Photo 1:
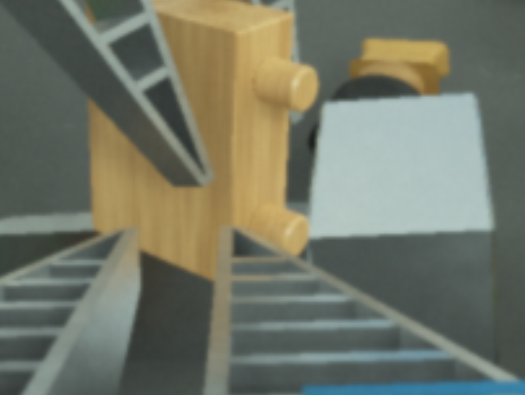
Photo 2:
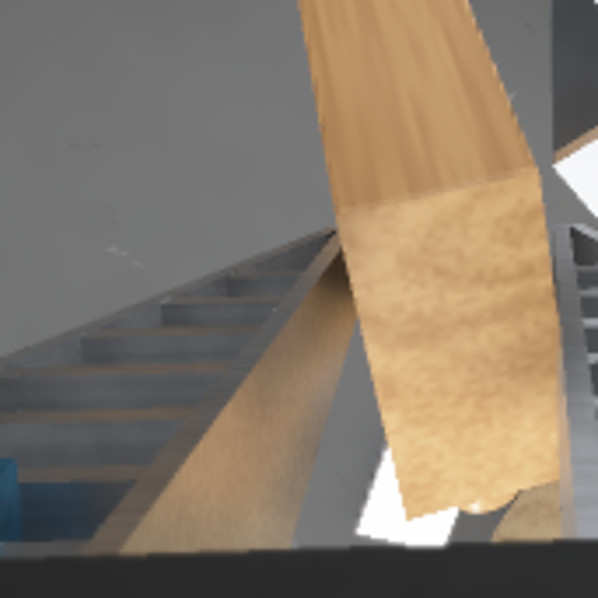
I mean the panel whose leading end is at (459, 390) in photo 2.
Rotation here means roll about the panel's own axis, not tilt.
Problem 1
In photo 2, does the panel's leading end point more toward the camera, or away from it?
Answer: Away
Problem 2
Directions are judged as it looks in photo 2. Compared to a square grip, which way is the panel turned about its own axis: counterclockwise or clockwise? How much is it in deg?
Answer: 13° counterclockwise
